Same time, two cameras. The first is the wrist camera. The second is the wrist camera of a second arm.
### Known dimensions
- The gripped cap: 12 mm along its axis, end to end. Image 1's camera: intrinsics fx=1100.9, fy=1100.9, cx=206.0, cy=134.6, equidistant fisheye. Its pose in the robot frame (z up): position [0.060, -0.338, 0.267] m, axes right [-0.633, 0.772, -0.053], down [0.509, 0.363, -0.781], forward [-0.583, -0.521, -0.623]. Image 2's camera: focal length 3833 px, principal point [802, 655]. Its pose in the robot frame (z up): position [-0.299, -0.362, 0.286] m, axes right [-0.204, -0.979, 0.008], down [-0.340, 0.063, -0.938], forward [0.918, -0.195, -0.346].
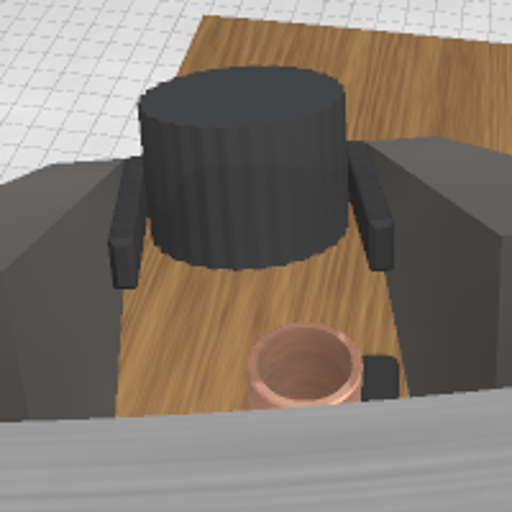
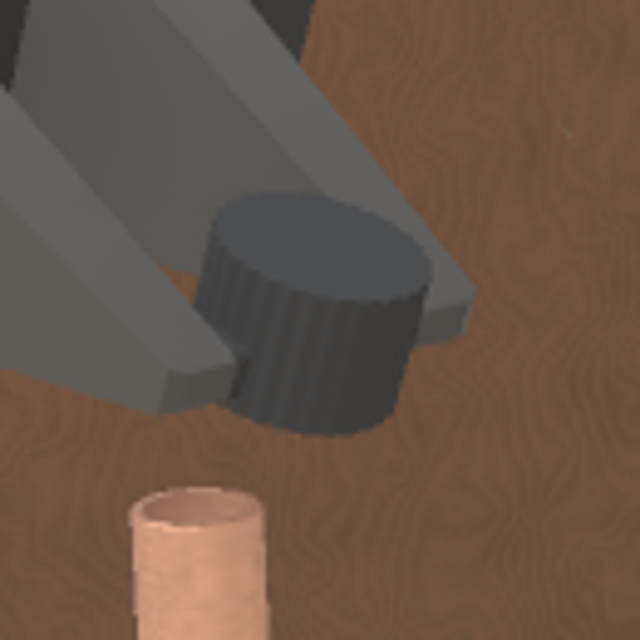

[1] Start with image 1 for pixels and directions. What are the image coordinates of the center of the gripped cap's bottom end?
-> [250, 226]

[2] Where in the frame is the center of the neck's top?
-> [304, 363]

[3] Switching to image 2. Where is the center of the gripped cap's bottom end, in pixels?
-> [289, 378]

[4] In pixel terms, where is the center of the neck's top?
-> [197, 506]

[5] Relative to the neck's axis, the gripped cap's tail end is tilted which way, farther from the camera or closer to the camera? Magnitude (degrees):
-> 13° closer

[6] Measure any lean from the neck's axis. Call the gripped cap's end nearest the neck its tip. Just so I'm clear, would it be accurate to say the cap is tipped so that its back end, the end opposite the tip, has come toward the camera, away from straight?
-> Yes

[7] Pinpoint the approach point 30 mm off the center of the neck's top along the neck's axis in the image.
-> [179, 150]

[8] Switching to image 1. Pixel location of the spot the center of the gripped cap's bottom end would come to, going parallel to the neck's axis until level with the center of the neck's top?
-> [253, 311]

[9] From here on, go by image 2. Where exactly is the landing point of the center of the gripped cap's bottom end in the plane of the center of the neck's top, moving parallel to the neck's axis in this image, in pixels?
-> [294, 510]

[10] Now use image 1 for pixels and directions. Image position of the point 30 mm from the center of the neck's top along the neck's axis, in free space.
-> [307, 103]

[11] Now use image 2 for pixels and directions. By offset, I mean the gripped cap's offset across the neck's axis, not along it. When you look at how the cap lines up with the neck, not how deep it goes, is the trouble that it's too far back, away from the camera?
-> No

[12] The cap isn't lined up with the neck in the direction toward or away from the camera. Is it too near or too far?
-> Too near

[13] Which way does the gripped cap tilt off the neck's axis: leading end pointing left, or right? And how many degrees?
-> 14° left

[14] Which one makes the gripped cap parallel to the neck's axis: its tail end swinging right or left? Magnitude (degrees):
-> 14° left

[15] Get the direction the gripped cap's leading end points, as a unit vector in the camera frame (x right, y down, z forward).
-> [-0.28, 0.82, 0.50]

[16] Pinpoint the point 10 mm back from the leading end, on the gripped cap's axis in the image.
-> [316, 272]

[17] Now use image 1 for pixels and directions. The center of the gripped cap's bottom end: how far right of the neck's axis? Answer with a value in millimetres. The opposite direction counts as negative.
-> -5

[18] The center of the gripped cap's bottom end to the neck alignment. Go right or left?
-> right

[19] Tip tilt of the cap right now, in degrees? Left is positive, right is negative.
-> -2°

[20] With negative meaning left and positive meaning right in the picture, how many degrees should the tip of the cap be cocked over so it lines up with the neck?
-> -2°
